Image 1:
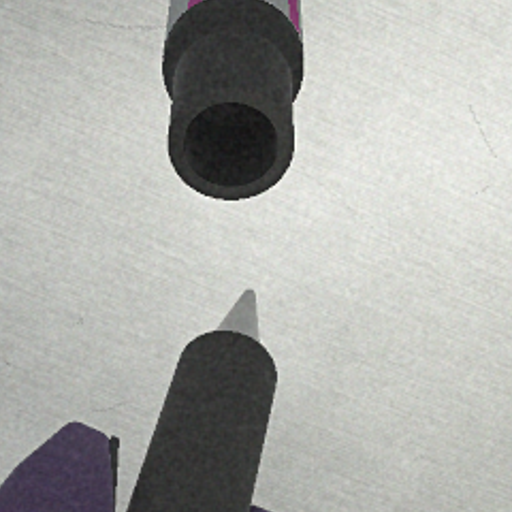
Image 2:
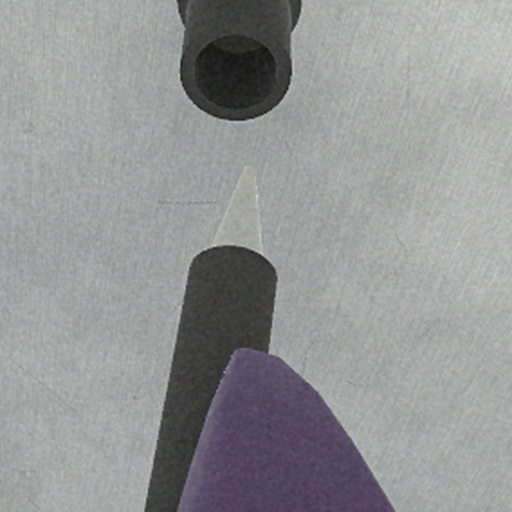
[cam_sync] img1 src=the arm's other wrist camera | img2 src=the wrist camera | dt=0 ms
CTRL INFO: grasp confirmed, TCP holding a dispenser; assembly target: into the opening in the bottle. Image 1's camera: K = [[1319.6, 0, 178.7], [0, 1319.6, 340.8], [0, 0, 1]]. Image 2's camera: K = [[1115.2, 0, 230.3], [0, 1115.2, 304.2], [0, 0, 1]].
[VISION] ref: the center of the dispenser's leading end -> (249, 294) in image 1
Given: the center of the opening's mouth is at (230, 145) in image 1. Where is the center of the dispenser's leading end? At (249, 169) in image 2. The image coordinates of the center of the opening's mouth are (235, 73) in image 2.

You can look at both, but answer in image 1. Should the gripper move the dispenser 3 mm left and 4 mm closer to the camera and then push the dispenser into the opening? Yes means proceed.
No. Swing the dispenser's rear end 7° right and 7° farther from the camera, pivoting on its tip. Then make that move, and slide it straight in.
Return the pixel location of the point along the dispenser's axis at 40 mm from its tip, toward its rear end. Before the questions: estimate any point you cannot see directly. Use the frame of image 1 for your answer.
(199, 473)
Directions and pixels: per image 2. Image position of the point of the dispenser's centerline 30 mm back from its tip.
(224, 334)
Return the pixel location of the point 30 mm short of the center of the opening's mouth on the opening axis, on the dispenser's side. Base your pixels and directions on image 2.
(230, 177)
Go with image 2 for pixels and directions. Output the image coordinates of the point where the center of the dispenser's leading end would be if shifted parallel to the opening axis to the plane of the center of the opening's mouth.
(253, 53)
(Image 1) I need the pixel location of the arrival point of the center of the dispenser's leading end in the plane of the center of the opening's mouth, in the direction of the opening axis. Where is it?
(250, 167)
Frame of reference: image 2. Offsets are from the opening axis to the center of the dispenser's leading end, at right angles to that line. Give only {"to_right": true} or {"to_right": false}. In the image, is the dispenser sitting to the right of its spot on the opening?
{"to_right": true}
